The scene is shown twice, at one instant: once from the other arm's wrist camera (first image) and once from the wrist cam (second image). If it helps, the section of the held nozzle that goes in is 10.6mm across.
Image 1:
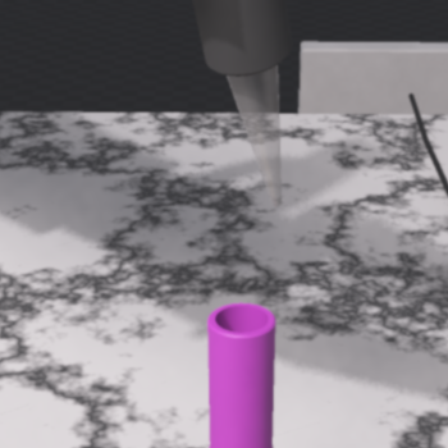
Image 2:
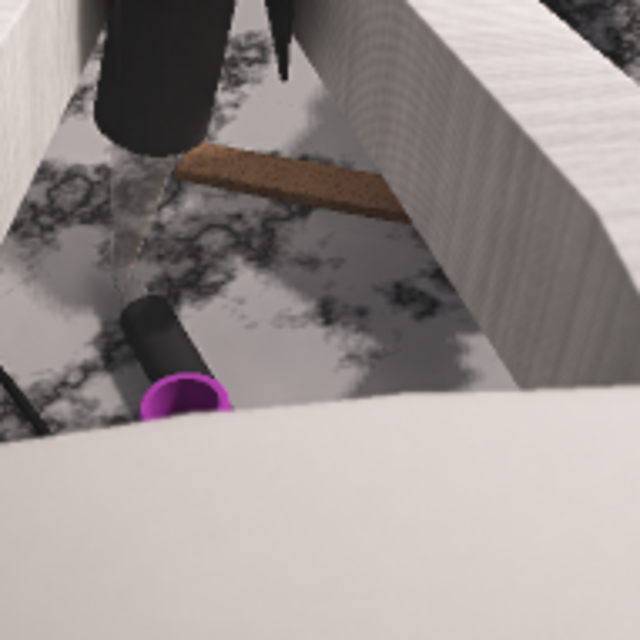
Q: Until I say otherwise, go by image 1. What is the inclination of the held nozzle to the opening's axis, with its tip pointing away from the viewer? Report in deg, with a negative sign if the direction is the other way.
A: +12

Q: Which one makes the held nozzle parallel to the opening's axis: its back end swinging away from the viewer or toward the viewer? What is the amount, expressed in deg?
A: Away, 12°

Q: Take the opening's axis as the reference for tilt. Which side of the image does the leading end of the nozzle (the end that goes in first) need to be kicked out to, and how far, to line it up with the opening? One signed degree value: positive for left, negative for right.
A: 10°

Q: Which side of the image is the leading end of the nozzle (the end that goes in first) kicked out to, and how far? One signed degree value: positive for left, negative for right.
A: -10°

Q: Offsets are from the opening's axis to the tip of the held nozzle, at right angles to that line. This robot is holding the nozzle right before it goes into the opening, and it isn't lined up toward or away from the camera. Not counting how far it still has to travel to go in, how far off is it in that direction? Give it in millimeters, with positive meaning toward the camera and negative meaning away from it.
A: -4.0 mm
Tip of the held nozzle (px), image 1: (277, 202)
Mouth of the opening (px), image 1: (241, 318)
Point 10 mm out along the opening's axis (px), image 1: (241, 278)
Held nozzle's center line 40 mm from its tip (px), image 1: (243, 26)
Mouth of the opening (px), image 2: (183, 404)
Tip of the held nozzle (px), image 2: (117, 289)
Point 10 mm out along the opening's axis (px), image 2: (177, 366)
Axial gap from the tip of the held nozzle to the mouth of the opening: 26.1 mm
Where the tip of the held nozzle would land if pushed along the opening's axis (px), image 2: (138, 394)
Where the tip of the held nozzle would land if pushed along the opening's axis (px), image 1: (274, 310)

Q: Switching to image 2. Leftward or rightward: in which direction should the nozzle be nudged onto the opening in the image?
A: Rightward

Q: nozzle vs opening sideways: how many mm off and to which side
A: 7.2 mm, left

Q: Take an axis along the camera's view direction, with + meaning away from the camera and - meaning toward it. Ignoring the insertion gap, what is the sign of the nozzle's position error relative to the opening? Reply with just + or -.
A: +

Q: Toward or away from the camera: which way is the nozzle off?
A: Away from the camera
